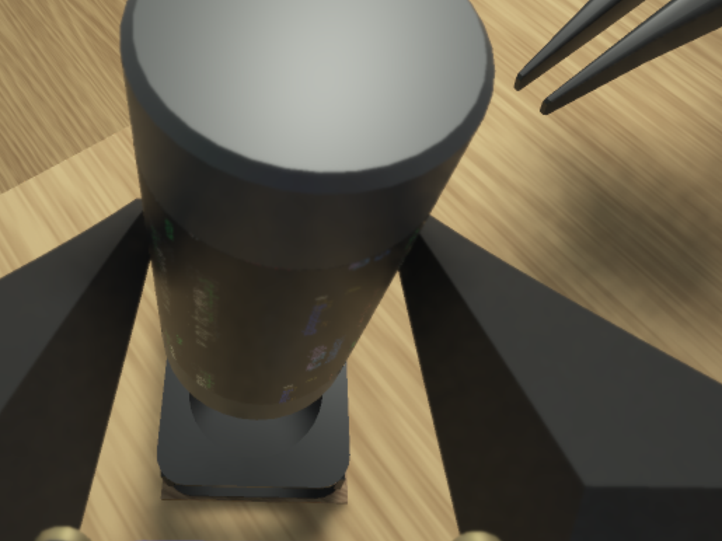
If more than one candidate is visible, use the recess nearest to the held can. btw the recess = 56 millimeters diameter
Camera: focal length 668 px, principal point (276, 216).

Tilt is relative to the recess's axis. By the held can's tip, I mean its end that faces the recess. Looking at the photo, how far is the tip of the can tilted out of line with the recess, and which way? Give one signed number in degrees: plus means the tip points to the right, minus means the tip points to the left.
-5°

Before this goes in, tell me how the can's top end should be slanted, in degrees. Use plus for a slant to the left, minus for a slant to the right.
+5°

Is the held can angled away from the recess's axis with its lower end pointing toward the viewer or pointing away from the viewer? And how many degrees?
1° away

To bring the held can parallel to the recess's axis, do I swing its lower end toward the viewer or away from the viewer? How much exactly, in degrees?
1° toward

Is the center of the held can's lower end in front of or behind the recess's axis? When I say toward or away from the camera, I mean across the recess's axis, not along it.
In front

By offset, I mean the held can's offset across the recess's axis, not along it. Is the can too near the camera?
Yes

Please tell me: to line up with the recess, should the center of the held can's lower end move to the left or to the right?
Left

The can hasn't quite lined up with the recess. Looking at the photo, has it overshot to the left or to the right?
It has overshot to the right.

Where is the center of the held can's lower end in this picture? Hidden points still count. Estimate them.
(256, 327)

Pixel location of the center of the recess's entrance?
(255, 388)

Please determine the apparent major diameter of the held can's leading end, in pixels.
172

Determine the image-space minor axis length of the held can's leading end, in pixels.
162

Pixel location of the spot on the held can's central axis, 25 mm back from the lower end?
(263, 292)

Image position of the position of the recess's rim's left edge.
(189, 394)

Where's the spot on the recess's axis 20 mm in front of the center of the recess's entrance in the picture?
(254, 373)

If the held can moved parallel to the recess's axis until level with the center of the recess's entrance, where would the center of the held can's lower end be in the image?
(262, 410)
